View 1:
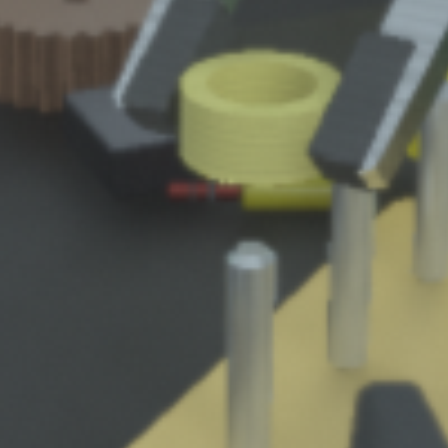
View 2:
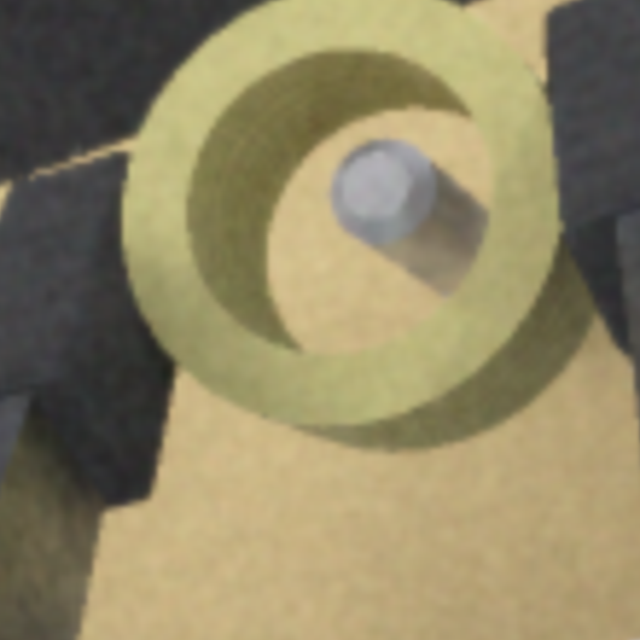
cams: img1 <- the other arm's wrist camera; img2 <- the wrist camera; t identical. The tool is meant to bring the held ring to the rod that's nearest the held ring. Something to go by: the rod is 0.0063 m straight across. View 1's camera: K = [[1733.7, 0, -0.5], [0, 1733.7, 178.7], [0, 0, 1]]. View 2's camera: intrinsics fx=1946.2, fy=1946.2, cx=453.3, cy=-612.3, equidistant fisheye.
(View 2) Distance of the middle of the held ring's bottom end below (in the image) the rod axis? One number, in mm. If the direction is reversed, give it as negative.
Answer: 6.3

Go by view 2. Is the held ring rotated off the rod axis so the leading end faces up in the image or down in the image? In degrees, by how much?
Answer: 0.1 degrees up

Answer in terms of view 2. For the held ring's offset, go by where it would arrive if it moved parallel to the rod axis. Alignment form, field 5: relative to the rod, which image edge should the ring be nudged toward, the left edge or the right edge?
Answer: Left edge

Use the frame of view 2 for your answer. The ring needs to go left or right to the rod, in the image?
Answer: Left
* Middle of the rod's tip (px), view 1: [251, 249]
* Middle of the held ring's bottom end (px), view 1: [260, 151]
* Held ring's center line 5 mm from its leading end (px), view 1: [261, 117]
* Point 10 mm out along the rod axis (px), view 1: [252, 181]
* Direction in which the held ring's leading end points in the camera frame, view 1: [0.05, 0.89, 0.44]
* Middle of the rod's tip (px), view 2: [375, 185]
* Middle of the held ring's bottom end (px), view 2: [404, 246]
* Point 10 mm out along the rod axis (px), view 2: [313, 137]
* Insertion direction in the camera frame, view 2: [0.29, 0.60, 0.75]
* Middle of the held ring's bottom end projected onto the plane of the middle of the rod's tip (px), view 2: [464, 287]
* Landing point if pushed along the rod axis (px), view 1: [259, 220]
